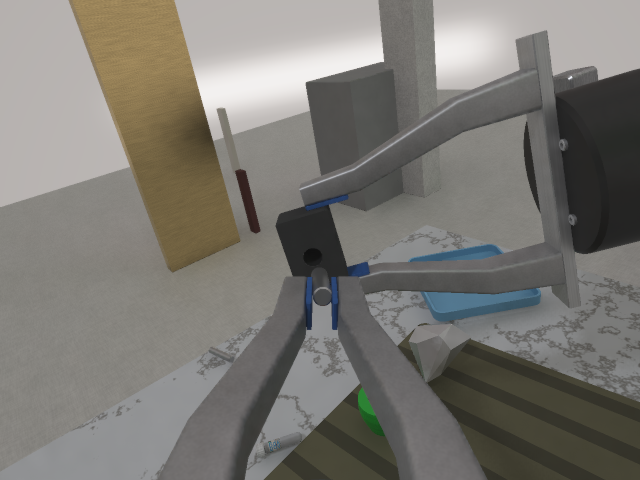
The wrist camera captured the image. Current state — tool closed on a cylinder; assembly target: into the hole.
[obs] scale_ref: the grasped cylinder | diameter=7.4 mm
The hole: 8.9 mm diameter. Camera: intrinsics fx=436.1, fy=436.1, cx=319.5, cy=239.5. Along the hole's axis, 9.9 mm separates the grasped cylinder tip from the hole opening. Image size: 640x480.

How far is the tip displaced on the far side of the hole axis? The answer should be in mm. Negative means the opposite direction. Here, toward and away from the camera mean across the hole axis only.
4.8
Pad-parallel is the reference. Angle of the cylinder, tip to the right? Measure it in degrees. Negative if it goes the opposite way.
-2
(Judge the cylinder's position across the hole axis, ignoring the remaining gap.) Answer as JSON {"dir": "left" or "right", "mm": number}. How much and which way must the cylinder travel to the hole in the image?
{"dir": "left", "mm": 2.9}
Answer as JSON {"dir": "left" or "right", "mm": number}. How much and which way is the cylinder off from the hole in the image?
{"dir": "right", "mm": 2.9}
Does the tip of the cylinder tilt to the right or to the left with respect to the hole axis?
left
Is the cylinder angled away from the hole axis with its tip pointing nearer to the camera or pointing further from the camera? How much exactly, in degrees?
further, 9 degrees
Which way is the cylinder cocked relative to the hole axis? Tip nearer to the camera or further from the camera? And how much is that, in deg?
further, 9 degrees
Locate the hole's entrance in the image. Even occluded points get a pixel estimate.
[312, 257]
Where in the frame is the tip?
[319, 275]
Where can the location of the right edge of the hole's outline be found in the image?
[322, 257]
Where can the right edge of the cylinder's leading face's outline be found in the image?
[326, 274]
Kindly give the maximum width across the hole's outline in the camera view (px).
19 px
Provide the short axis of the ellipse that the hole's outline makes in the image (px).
18 px
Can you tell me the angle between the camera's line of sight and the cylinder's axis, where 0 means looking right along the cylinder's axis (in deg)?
14 degrees
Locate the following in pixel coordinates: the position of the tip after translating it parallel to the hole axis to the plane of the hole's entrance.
[319, 266]
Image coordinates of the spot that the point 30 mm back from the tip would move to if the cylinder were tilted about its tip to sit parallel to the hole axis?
[320, 305]
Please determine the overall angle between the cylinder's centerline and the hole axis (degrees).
9 degrees
